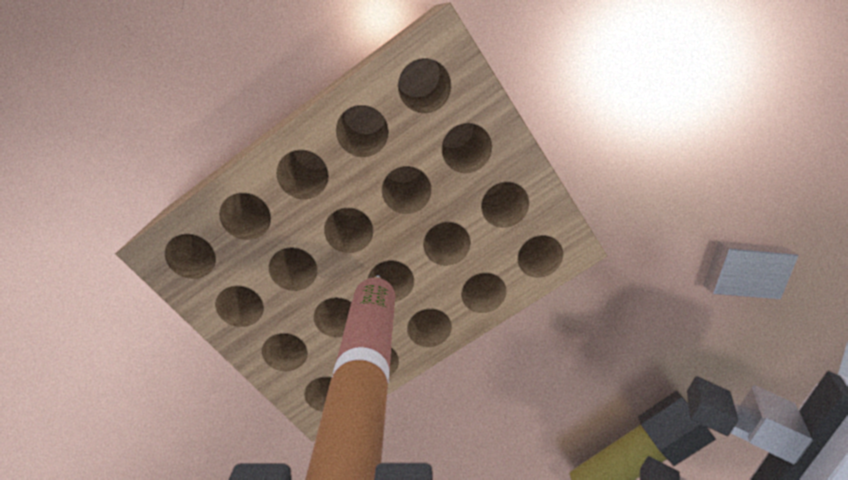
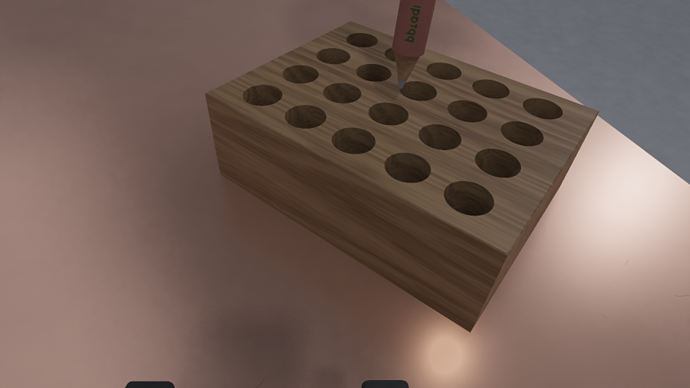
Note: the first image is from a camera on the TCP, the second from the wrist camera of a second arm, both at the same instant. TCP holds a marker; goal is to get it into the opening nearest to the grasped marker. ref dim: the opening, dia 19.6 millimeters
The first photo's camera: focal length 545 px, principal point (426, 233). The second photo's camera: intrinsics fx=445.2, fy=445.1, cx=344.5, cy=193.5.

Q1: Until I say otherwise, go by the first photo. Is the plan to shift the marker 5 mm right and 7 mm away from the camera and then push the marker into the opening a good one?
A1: No. Swing the marker's rear end 3° right and 4° away from the camera, pivoting on its leading end. Then make that move, and push it straight in.
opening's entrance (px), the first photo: (390, 281)
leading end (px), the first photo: (378, 277)
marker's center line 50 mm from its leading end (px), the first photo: (367, 339)
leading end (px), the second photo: (400, 88)
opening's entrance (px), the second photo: (388, 113)
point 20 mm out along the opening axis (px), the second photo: (393, 76)
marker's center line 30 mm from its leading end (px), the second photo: (413, 24)
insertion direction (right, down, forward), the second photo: [-0.05, 0.72, 0.69]
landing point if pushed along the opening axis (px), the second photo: (397, 106)
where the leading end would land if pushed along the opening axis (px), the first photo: (378, 266)
